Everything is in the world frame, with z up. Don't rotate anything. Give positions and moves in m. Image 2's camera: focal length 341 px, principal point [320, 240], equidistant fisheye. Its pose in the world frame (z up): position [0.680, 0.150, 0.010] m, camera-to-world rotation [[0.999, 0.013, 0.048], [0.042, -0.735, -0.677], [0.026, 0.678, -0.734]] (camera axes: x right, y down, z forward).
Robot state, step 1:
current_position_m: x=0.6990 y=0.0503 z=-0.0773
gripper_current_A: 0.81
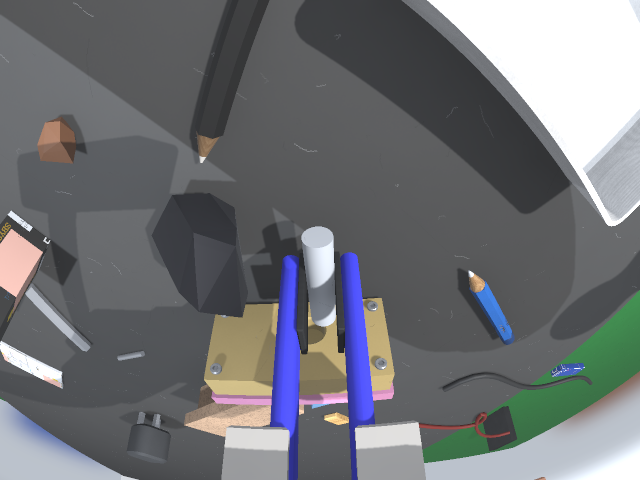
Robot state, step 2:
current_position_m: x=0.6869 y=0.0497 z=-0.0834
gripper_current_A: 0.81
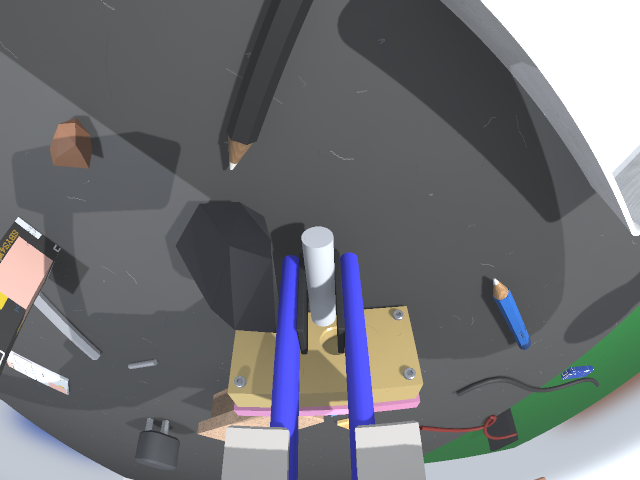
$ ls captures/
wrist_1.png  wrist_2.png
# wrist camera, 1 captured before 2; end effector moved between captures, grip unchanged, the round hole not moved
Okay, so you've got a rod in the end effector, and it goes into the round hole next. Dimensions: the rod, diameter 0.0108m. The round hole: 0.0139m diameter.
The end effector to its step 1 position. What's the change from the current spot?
x=0.0121 y=0.0006 z=0.0061
